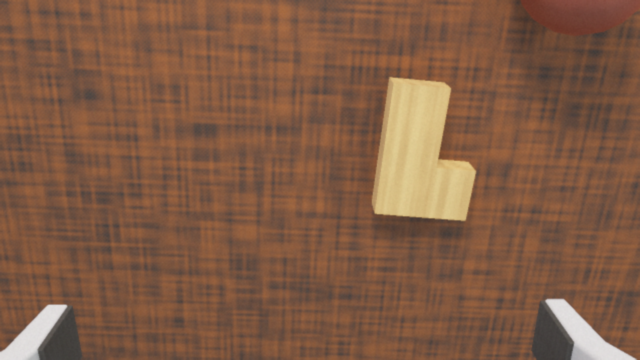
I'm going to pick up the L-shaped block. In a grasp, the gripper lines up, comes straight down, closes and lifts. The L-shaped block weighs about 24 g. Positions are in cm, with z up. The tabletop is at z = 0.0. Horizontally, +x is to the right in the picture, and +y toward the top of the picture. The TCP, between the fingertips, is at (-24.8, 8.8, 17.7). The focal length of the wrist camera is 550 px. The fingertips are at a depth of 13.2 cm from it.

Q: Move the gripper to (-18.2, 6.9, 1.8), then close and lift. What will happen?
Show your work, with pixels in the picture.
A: Open fingertips: (328, 170) and (536, 169)
Their height above the table: 1.8 cm
Way in: clear.
Between the pads: nothing. They close 0.3 cm short of it.
Answer: The fingers miss it, and close on air.

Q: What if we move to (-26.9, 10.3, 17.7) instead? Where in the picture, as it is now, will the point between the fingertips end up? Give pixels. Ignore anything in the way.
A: (213, 274)

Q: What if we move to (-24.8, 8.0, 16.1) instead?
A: (308, 313)
